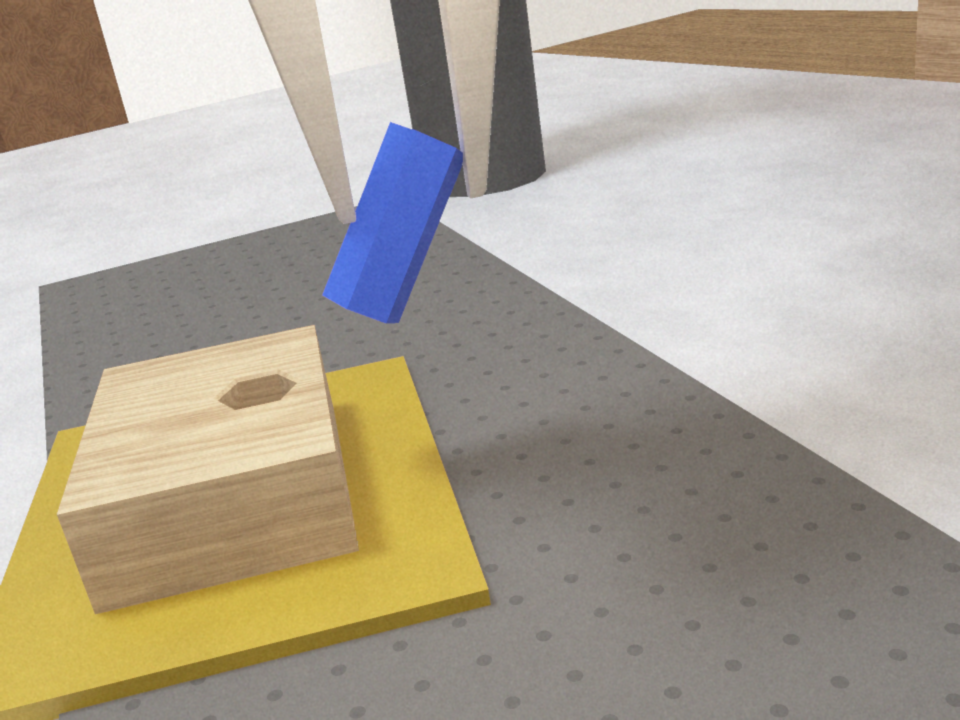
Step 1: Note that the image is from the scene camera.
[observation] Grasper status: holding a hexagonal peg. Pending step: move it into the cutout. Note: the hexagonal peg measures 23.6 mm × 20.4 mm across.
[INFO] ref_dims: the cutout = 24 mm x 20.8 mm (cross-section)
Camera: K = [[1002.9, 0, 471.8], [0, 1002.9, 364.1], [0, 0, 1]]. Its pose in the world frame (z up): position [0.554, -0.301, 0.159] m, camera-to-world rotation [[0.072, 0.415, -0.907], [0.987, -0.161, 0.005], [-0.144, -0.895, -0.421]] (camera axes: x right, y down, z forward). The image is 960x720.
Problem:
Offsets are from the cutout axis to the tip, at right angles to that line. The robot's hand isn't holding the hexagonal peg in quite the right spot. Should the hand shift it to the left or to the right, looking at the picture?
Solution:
It should shift it to the left.
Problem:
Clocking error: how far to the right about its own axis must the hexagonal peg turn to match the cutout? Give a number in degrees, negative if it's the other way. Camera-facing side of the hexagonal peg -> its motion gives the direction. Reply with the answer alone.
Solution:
-2
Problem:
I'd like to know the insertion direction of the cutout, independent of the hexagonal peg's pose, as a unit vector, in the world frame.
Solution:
[0.00, 0.00, -1.00]
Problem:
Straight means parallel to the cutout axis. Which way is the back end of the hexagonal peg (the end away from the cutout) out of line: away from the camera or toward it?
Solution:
Away from the camera
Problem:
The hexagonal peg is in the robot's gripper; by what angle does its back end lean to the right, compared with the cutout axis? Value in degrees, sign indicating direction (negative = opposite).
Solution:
34
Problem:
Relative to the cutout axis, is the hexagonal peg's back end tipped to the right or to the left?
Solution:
Right
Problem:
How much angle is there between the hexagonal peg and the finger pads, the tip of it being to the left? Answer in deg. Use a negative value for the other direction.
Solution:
33
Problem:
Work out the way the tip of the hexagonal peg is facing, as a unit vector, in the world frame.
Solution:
[0.23, -0.52, -0.82]
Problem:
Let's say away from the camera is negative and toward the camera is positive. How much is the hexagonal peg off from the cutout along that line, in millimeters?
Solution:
+8.6 mm
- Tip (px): (361, 309)
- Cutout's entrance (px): (257, 389)
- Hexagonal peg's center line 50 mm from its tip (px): (426, 144)
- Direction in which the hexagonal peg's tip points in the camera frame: [-0.38, 0.92, 0.14]
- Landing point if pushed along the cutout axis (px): (374, 373)
